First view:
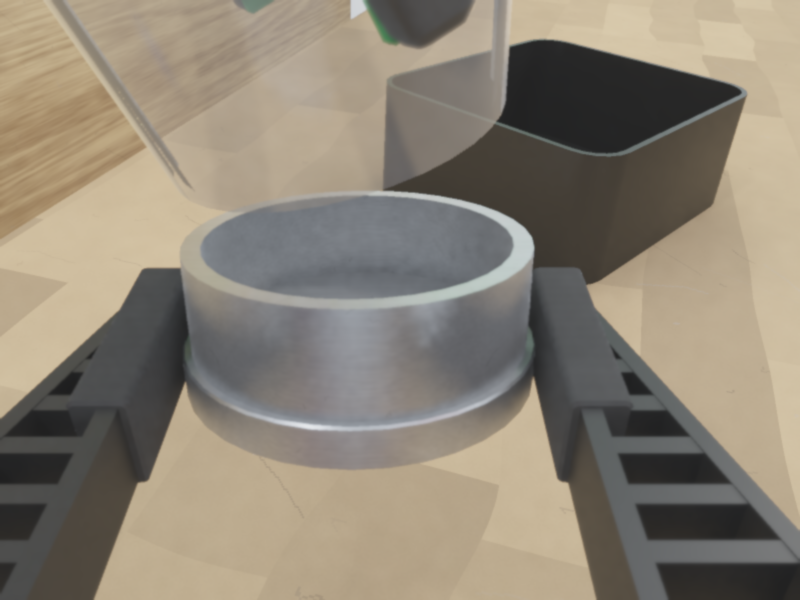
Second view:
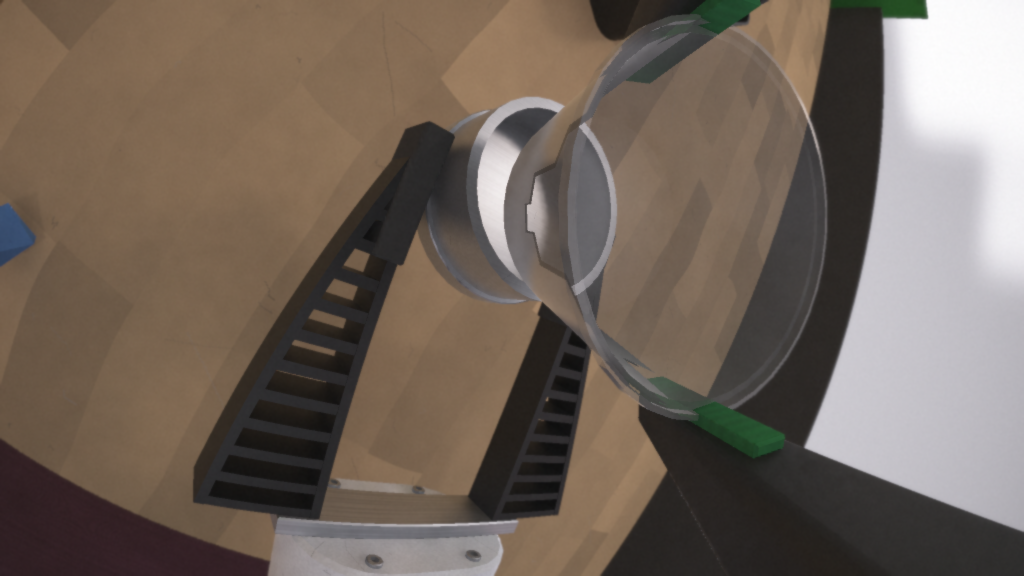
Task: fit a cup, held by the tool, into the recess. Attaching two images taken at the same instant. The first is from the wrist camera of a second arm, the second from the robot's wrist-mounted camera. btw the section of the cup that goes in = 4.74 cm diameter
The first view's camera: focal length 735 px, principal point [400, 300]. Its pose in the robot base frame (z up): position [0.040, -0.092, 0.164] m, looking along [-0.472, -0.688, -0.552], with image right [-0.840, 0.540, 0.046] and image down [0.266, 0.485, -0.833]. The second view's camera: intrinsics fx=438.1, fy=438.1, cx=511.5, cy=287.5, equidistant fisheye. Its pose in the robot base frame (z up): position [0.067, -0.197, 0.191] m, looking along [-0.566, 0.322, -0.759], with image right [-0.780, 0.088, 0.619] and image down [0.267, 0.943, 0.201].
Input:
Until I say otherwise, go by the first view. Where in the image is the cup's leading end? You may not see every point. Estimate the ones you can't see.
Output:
[337, 126]

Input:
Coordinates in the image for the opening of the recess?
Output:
[358, 237]

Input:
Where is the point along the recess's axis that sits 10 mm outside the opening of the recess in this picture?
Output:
[357, 176]

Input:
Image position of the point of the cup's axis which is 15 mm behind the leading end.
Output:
[306, 18]

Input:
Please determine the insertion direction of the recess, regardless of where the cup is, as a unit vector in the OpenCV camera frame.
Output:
[0.00, 0.91, 0.40]

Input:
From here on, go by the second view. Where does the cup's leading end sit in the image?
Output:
[599, 215]

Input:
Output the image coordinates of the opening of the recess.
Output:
[553, 197]

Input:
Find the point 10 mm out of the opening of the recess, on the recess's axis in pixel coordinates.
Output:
[582, 192]

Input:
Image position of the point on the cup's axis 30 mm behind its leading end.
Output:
[697, 217]

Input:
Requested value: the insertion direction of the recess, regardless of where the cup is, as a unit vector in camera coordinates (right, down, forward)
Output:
[-0.64, -0.03, 0.77]

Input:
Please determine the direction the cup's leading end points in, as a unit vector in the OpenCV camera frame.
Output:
[-0.41, -0.15, 0.90]

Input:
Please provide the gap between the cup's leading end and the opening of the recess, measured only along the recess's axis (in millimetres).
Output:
19.2 mm

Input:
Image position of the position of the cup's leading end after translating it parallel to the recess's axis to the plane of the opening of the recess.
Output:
[541, 221]

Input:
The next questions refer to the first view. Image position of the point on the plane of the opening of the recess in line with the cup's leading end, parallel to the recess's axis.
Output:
[341, 254]

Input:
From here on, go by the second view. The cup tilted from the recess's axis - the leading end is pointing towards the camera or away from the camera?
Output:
Away

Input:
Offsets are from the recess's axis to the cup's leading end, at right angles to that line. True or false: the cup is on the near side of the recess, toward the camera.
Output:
True

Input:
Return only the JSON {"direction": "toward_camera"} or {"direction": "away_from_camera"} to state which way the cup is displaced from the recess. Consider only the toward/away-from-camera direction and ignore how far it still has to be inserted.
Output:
{"direction": "toward_camera"}

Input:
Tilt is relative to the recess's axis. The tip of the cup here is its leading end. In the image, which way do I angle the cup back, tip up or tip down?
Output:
Tip down

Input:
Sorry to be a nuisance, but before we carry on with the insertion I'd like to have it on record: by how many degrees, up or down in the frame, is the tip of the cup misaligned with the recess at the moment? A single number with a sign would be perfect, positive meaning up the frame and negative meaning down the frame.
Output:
+3°
